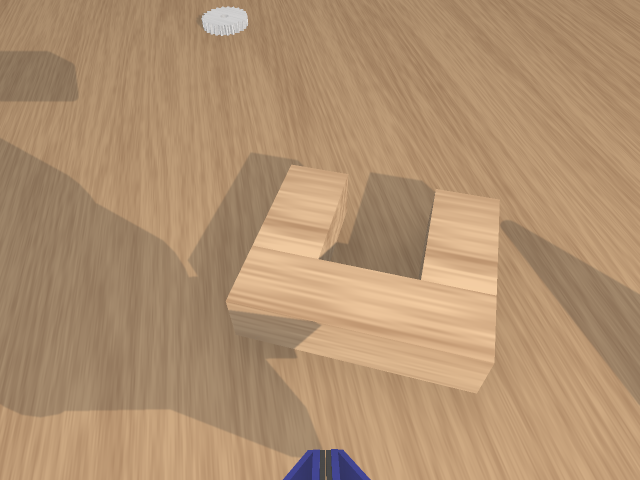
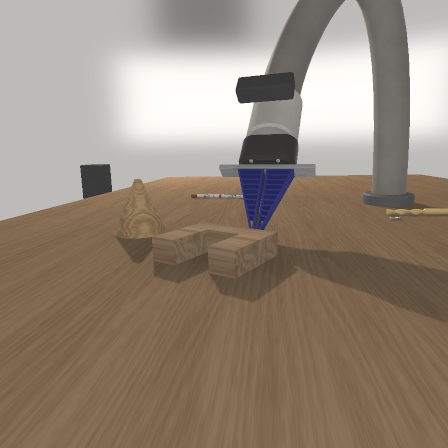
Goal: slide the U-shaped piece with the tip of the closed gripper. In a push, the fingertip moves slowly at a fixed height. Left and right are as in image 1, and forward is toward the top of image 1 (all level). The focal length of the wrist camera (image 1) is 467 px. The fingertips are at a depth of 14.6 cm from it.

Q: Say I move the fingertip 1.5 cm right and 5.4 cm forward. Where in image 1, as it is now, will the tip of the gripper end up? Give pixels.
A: (362, 316)

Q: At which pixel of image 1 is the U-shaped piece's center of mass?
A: (370, 274)

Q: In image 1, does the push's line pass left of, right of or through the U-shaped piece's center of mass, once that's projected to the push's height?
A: Through it

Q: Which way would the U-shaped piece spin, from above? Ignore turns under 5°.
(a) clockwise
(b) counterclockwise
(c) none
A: c

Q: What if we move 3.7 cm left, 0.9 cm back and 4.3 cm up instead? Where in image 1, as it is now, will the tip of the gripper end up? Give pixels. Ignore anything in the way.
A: (166, 450)

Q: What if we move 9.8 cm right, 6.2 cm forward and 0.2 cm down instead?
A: (569, 299)

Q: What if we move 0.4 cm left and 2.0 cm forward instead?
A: (312, 402)

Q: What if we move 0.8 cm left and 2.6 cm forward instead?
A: (301, 384)
